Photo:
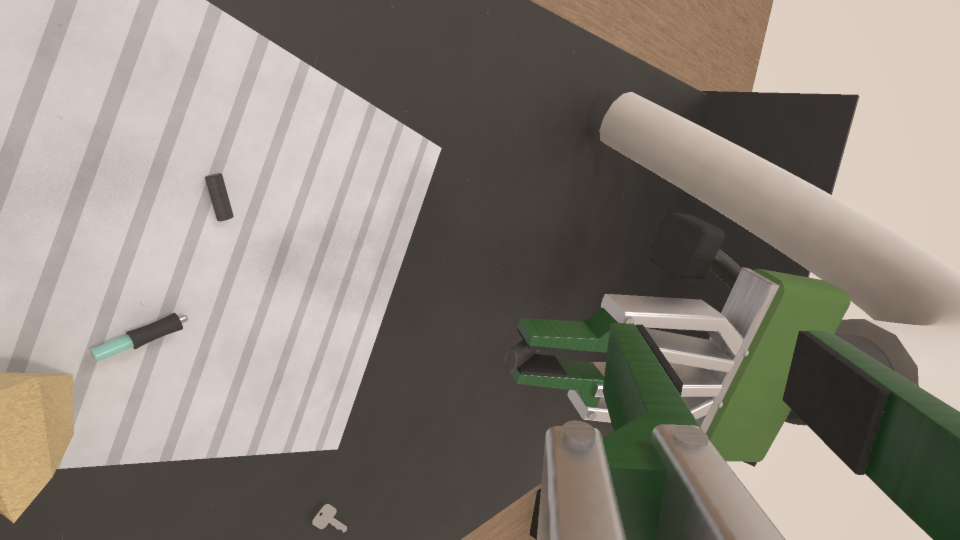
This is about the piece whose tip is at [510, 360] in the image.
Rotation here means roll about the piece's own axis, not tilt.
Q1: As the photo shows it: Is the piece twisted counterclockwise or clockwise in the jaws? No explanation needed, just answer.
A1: counterclockwise
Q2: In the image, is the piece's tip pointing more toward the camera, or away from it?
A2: toward
